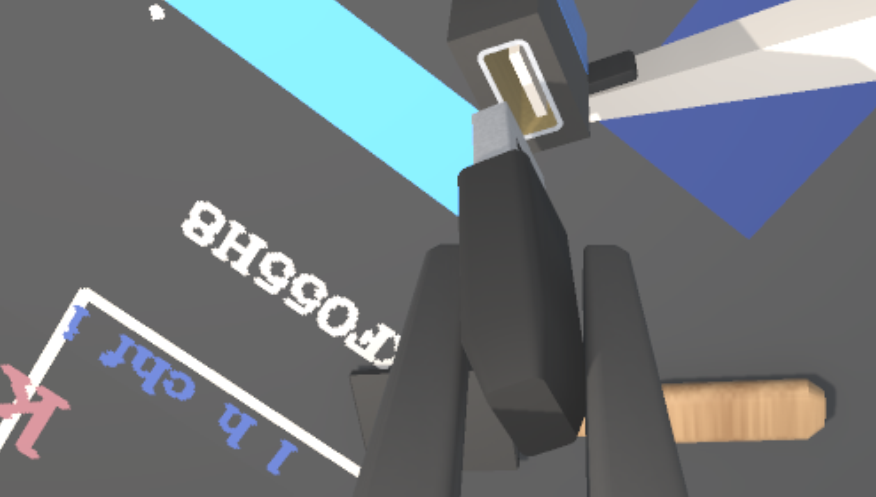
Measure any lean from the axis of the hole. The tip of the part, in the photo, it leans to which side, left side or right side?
left
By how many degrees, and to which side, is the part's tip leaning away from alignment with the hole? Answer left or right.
4 degrees, left
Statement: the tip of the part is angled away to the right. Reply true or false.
false
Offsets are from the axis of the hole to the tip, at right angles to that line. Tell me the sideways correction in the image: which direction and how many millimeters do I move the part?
Right, 1.3 mm
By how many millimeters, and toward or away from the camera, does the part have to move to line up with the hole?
3.8 mm toward the camera.
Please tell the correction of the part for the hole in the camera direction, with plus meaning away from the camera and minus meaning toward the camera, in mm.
-3.8 mm
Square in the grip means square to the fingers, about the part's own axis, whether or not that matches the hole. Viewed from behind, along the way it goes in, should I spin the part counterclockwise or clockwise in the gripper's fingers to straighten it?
clockwise
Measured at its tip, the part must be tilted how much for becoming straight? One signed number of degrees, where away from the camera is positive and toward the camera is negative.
-6°
